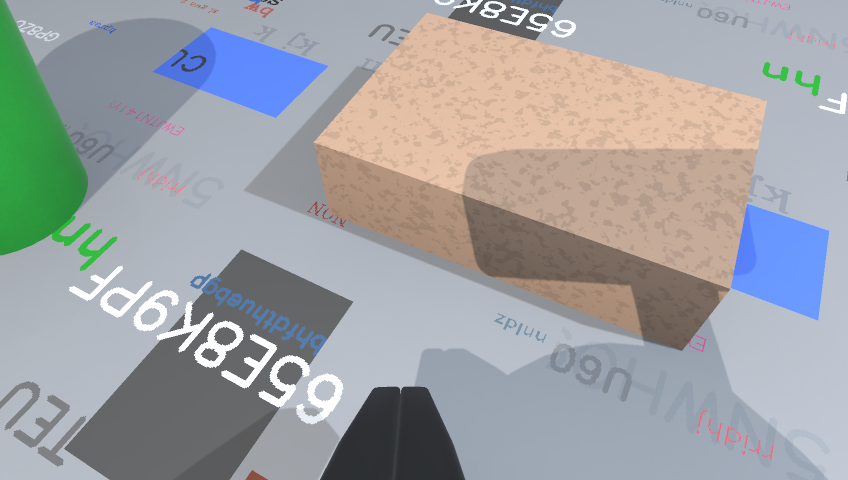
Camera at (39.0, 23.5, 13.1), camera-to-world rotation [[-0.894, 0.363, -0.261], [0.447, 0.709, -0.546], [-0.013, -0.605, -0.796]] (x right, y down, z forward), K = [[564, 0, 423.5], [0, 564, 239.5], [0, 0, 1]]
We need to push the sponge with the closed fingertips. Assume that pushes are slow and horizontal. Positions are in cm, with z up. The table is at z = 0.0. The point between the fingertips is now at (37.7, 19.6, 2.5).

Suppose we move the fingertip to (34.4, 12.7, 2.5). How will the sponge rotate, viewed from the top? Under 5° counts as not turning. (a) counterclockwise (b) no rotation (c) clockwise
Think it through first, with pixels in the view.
The push goes from (401, 402) to (403, 136).
In the view, it goes mostly up.
The center of mass is at (538, 160). Projected to the push's height, it's at (543, 133).
The push's line passes left of the center of mass.
Pushing up, left of the center of mass, turns it clockwise.
Answer: c
